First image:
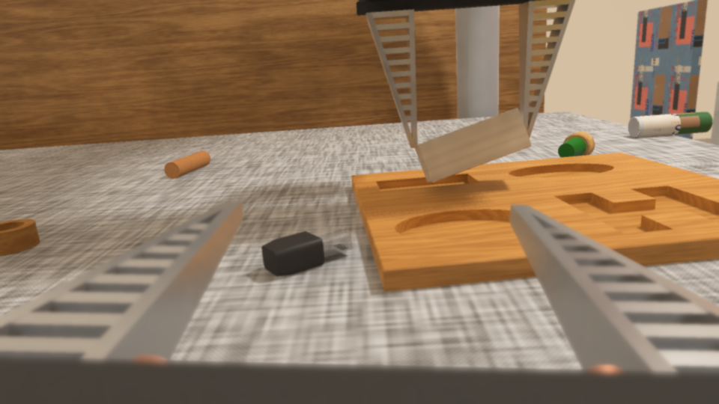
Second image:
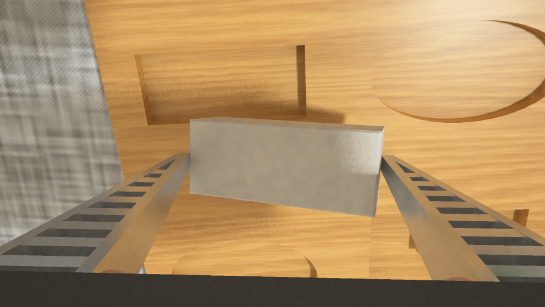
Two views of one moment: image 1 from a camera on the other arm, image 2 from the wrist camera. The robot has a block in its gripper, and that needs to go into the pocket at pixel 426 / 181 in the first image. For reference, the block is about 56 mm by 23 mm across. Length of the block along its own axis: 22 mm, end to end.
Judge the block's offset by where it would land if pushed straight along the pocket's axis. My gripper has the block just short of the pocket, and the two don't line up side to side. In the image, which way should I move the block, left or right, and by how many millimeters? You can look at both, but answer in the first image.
Left, 29.2 mm
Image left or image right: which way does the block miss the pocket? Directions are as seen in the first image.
Image right
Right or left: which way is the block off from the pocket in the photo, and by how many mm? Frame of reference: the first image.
Right, 29.2 mm
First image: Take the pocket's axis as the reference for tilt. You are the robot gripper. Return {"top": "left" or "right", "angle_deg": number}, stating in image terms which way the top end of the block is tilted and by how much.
{"top": "left", "angle_deg": 19}
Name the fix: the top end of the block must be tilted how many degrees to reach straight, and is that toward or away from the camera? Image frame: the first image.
10 degrees toward the camera
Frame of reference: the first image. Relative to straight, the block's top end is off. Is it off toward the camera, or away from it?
away
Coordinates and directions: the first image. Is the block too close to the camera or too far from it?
Too close
